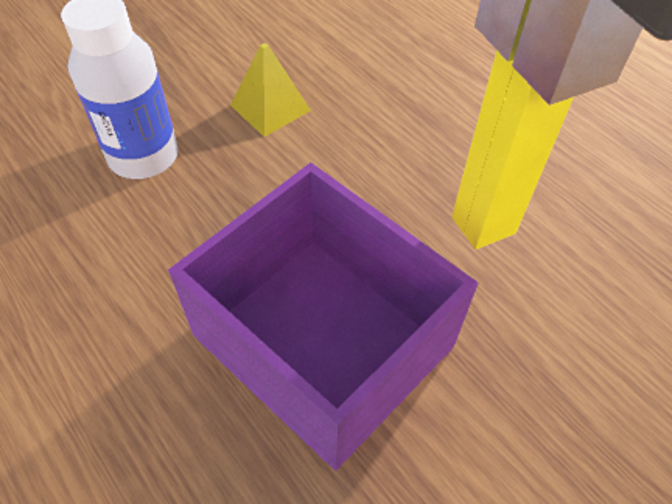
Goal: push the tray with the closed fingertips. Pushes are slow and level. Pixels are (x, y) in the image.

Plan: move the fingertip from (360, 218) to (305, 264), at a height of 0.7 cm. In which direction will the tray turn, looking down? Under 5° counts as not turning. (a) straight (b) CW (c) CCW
c
